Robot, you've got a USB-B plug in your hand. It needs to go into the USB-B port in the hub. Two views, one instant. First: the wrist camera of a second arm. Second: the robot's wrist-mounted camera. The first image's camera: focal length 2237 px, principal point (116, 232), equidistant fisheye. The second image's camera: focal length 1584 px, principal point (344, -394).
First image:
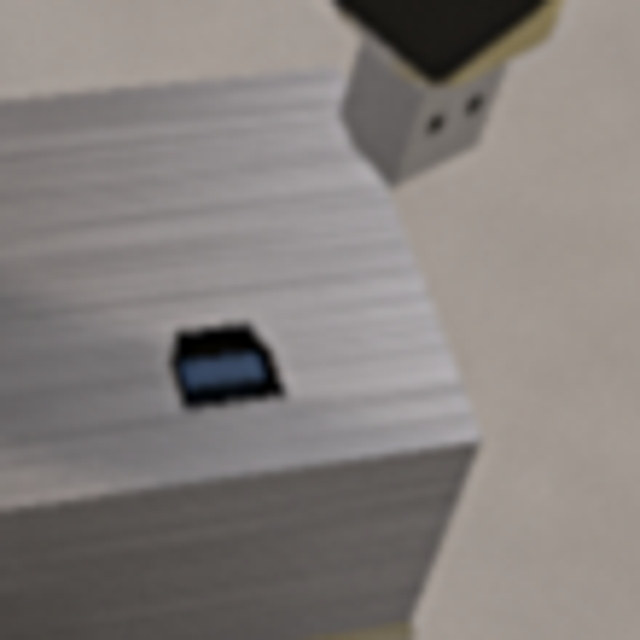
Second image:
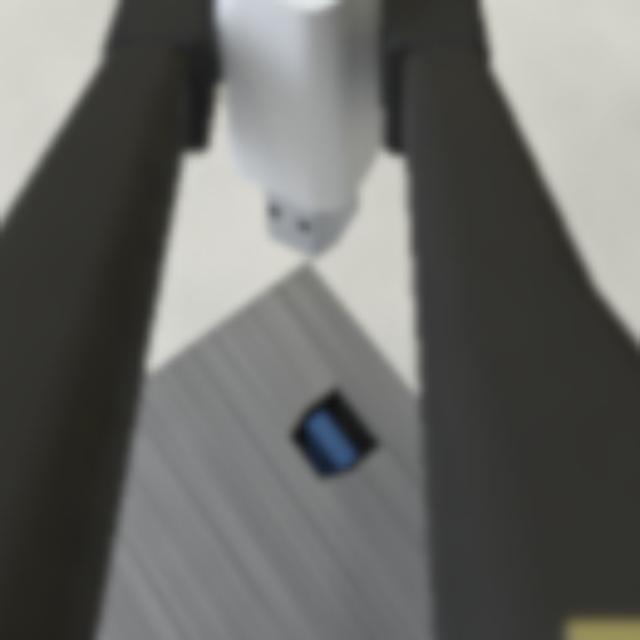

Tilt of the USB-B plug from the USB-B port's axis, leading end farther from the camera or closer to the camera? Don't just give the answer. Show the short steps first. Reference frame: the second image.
Leading end at (308, 222)
30 mm back along its center line: (299, 36)
If it were straight, that would be at (302, 47)
The difference has a component of 11.0 px farther from the camera
At about 8.92 px/mm, that's 11.0 / 8.92 = 1.2 mm
Its rear end leans asin(1.2 / 30) = 2° that way, so its leading end points closer to the camera
So: Closer
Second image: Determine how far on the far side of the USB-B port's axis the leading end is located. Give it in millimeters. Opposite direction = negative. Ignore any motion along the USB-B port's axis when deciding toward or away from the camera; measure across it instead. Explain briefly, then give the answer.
The second image: leading end at (308, 222), USB-B port at (331, 436)
The first image: leading end at (401, 134), USB-B port at (223, 364)
Let g be the gap along the axis, d the offset away from the second image's camera, and s the offset to the right in the second image
s ≈ -1.9 mm
In the second image it looks 19.9 mm out along the axis: 0.41 g + 0.91 d + 0.01 s = 19.9
In the first image it looks 18.0 mm out along the axis: 0.6 g - 0.16 d - 0.78 s = 18.0
Solving: g = 29.8 mm, d = 8.5 mm
So: 8.5
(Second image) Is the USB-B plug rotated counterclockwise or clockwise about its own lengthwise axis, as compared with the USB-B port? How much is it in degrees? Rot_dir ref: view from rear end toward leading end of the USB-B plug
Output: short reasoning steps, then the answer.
Across its leading end, its midline runs from (276, 206) to (341, 239)
Matched to the USB-B port, that would run from (286, 195) to (331, 249)
So it's rolled about 23° counterclockwise
So: Counterclockwise, 23 degrees
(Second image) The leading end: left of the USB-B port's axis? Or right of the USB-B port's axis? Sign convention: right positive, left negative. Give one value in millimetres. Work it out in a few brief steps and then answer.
Leading end at (308, 222), USB-B port at (331, 436)
Gap along the axis ≈ 29.7 mm
Pushed straight in, it lands at (313, 361)
Its miss has a component of 16.3 px left
Scale that way ≈ 8.75 px/mm
Offset = 16.3 / 8.75 = 1.9 mm
So: -1.9
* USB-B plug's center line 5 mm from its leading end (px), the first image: (417, 86)
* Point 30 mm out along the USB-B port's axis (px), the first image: (277, 107)
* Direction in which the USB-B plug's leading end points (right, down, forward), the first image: [-0.13, 0.63, 0.77]
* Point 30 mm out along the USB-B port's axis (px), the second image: (328, 298)
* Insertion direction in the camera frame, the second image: [0.00, 0.79, 0.62]
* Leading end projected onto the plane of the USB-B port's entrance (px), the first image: (331, 386)
